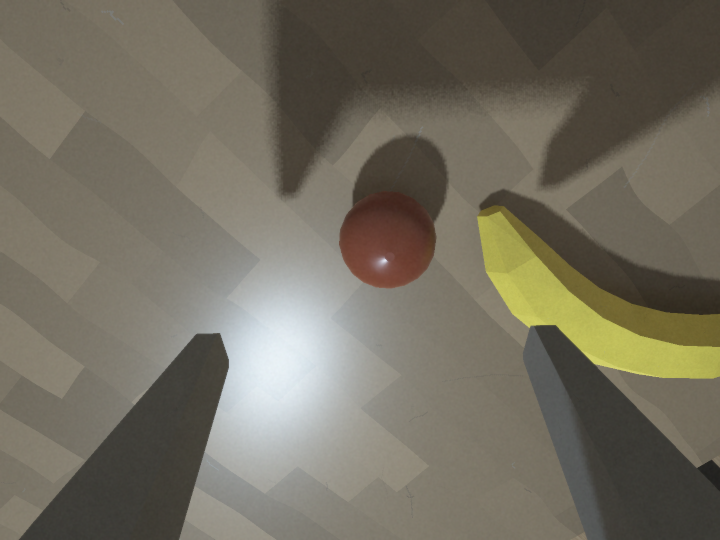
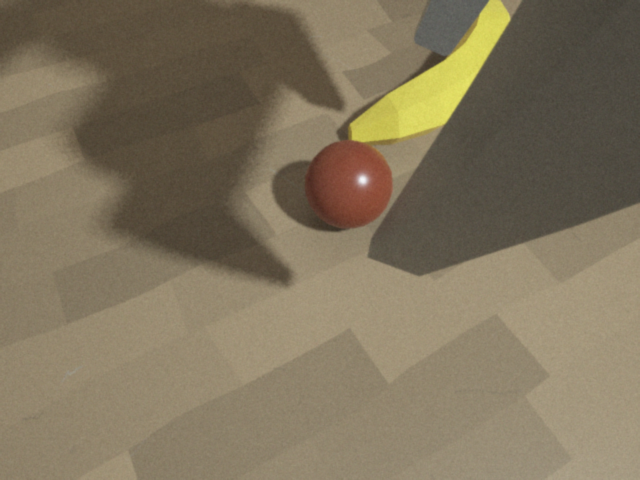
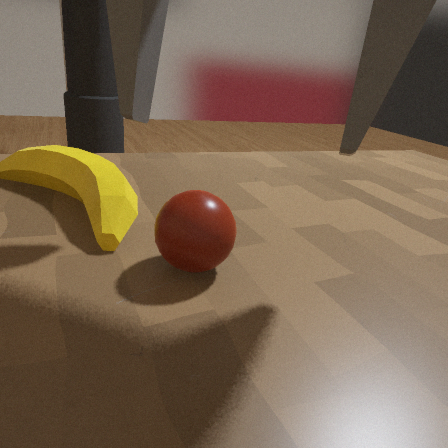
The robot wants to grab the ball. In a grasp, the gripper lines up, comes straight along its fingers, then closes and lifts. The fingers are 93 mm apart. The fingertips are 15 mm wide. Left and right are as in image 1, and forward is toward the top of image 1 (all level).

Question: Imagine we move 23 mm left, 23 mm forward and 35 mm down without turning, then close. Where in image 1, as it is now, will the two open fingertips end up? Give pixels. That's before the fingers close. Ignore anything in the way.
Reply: (186, 242) and (439, 234)

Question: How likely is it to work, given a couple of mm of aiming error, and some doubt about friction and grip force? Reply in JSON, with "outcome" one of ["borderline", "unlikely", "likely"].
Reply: {"outcome": "borderline"}

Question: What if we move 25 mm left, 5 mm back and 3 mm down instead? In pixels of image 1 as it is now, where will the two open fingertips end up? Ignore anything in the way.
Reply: (152, 356) and (441, 349)

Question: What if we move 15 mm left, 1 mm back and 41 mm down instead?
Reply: (220, 292) and (452, 286)
